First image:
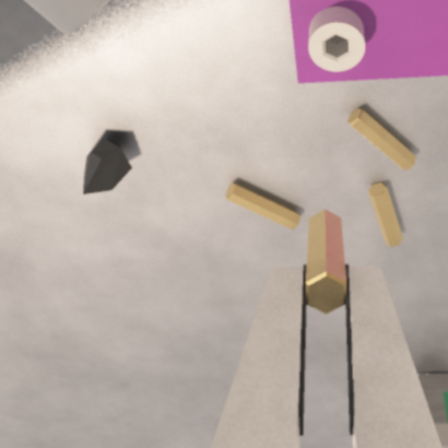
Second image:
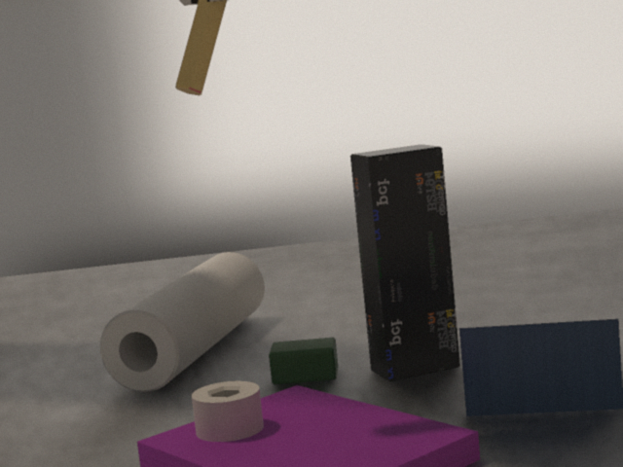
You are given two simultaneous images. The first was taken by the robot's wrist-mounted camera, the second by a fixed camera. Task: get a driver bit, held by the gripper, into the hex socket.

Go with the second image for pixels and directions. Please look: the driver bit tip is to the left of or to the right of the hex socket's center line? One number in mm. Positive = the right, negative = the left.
0

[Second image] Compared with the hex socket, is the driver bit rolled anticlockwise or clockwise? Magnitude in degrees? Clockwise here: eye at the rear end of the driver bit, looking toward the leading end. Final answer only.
clockwise, 3°

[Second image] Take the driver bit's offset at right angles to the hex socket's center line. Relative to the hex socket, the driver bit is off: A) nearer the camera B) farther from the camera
B

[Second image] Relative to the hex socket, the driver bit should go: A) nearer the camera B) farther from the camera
A

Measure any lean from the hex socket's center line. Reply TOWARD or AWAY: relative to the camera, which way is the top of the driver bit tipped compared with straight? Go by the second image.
AWAY

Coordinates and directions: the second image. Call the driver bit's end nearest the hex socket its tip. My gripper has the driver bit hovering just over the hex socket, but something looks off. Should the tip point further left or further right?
Further right.

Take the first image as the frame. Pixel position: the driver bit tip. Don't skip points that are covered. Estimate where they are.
(325, 225)

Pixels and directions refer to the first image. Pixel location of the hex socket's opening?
(336, 47)

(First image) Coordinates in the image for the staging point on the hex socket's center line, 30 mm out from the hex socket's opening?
(338, 94)

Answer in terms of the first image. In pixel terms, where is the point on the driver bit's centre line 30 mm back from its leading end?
(326, 278)

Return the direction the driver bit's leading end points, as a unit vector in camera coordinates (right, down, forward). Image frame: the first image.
[-0.03, -0.22, 0.97]

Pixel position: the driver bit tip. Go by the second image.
(188, 91)

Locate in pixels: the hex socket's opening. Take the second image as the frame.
(225, 391)

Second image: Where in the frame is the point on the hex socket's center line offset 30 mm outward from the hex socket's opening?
(214, 295)

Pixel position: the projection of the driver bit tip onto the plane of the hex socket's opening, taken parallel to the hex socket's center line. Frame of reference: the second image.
(223, 387)

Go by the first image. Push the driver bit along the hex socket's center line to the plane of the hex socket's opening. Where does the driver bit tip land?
(324, 42)
